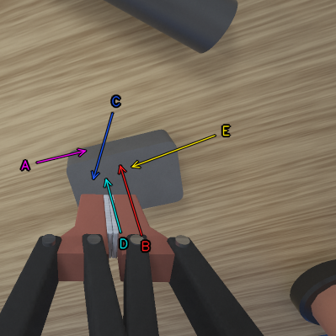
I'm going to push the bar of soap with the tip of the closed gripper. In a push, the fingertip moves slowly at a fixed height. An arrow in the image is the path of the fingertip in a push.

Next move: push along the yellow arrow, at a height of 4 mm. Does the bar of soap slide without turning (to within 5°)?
Yes.
